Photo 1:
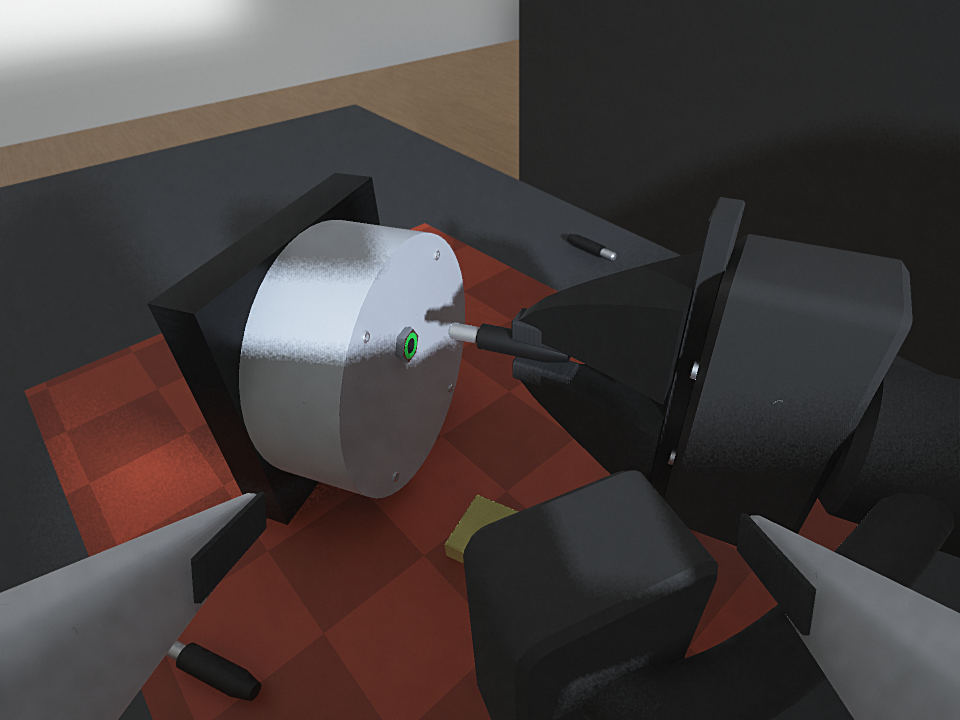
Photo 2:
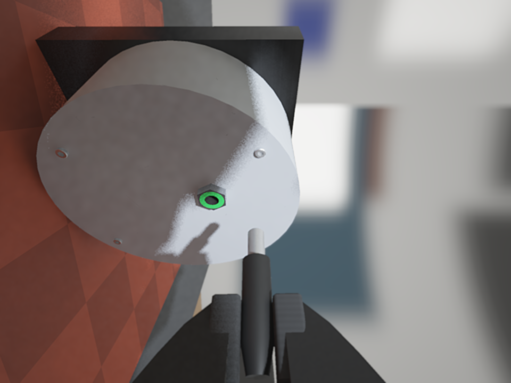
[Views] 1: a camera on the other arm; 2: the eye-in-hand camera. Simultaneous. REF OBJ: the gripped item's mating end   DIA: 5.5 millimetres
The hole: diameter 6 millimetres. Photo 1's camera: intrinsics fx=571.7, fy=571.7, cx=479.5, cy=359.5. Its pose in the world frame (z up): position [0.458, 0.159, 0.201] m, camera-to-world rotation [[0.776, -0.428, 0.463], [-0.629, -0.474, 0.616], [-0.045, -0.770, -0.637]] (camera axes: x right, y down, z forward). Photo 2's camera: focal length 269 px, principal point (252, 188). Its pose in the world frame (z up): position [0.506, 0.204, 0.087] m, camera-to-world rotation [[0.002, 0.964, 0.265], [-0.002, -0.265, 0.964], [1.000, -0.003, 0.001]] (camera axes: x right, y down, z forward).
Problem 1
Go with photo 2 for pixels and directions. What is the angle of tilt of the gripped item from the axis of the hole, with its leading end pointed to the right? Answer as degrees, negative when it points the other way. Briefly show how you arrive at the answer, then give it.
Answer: Leading end at (255, 231)
30 mm back along its center line: (257, 326)
If it were straight, that would be at (257, 326)
The difference has a component of 0.0 px to the left
At about 3.86 px/mm, that's 0.0 / 3.86 = 0.0 mm
Its rear end leans asin(0.0 / 30) = 0° that way
So: 0

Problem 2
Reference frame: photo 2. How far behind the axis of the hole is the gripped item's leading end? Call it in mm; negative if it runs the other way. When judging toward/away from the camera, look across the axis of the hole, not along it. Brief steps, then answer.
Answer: Photo 2: leading end at (255, 231), hole at (211, 200)
Photo 1: leading end at (450, 330), hole at (410, 345)
Let g be the gap along the axis, d the offset away from photo 2's camera, and s the offset to the right in photo 2
s ≈ 17.0 mm
In photo 2 it looks 8.3 mm out along the axis: 0.75 g + 0.66 d - 0.07 s = 8.3
In photo 1 it looks -7.9 mm across the axis (down is positive): -0.59 d - 0.81 s = -7.9
Solving: g = 21.4 mm, d = -9.9 mm
So: -9.9

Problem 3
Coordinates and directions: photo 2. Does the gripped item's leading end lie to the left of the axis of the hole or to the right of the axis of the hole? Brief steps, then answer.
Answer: Leading end at (255, 231), hole at (211, 200)
Gap along the axis ≈ 21.3 mm
Pushed straight in, it lands at (255, 186)
Its miss has a component of 42.3 px to the right
Scale that way ≈ 2.49 px/mm
Offset = 42.3 / 2.49 = 17.0 mm
So: Right
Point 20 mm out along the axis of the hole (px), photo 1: (459, 356)
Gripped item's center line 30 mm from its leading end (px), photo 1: (536, 347)
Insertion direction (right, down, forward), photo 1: [-0.93, -0.20, 0.30]
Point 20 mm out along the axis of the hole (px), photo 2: (206, 241)
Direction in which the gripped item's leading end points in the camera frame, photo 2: [0.00, -0.71, 0.70]
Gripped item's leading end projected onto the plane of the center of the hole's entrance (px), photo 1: (394, 318)

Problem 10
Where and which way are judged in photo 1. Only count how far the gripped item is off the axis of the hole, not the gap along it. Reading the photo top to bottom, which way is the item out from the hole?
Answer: Toward the top

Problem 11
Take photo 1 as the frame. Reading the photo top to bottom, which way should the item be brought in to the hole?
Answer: Toward the bottom

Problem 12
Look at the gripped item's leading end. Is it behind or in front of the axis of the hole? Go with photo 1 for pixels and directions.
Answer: In front
